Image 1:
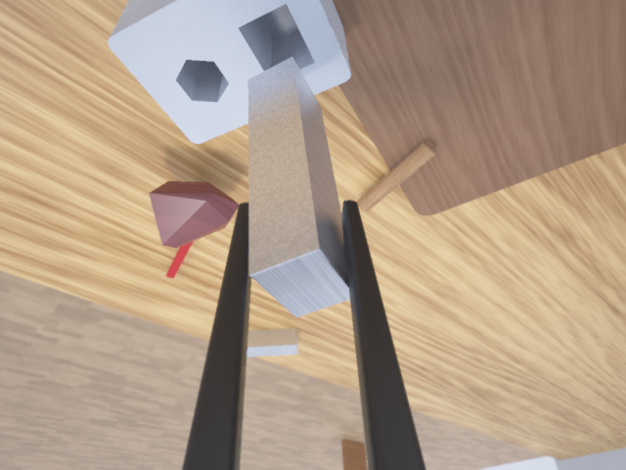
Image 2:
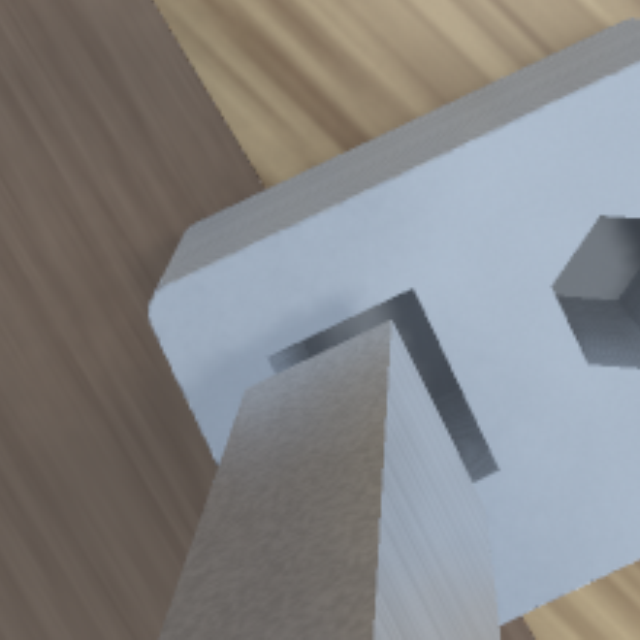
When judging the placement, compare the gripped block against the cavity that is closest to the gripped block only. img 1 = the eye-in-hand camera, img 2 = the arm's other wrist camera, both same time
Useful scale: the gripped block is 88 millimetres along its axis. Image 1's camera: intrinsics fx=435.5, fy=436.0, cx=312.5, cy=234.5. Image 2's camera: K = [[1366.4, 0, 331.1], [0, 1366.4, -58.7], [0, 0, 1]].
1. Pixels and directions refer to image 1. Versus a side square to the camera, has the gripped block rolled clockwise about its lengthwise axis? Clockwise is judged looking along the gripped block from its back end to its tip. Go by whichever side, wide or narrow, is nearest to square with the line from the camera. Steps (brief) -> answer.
Across its tip, its midline runs from (264, 104) to (307, 82)
Square to the camera, that would run from (261, 95) to (309, 91)
So it's rolled about 23° counterclockwise
Answer: no
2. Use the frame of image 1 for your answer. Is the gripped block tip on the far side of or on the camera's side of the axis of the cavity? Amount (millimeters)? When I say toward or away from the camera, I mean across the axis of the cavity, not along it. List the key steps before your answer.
Image 1: tip at (285, 93), cavity at (278, 45)
Image 2: tip at (365, 447), cavity at (383, 413)
Let g be the gap along the axis, d the offset away from image 1's camera, and s the offset to the right in image 1
s ≈ 3.3 mm
In image 1 it looks 16.4 mm out along the axis: 0.46 g + 0.89 d - 0.02 s = 16.4
In image 2 it looks 3.4 mm out along the axis: 0.33 g - 0.93 d - 0.16 s = 3.4
Solving: g = 26.1 mm, d = 5.0 mm
Answer: far side, 5.0 mm
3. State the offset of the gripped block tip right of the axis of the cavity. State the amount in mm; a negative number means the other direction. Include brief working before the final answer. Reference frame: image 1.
Tip at (285, 93), cavity at (278, 45)
Gap along the axis ≈ 25.9 mm
Pushed straight in, it lands at (285, 57)
Its miss has a component of 8.0 px right
Scale that way ≈ 2.44 px/mm
Offset = 8.0 / 2.44 = 3.3 mm
Answer: 3.3
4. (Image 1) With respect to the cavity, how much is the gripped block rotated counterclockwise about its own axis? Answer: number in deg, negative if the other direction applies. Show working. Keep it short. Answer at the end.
Across its tip, its midline runs from (264, 104) to (307, 82)
Matched to the cavity, that would run from (264, 103) to (307, 83)
So it's rolled about 1° counterclockwise
Answer: 1
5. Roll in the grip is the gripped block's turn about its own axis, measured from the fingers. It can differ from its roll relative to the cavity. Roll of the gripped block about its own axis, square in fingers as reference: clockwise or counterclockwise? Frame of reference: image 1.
counterclockwise
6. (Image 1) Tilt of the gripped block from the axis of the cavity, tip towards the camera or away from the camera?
away
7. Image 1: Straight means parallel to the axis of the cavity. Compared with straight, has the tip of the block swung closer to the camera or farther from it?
farther
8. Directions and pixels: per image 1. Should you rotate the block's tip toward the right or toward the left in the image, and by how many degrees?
Toward the right, 3°
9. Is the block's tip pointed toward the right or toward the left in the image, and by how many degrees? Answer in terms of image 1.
Toward the left, 3°
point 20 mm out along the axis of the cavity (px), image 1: (277, 72)
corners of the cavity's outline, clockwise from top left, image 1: (237, 27), (286, 3), (315, 62), (270, 82)
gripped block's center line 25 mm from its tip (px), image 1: (290, 133)
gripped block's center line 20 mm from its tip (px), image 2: (357, 528)
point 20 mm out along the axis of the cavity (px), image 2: (389, 472)
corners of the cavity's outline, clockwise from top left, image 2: (266, 357), (413, 287), (499, 470), (353, 539)
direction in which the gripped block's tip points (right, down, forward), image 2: [0.06, -0.03, 1.00]
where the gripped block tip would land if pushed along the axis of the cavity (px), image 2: (360, 374)
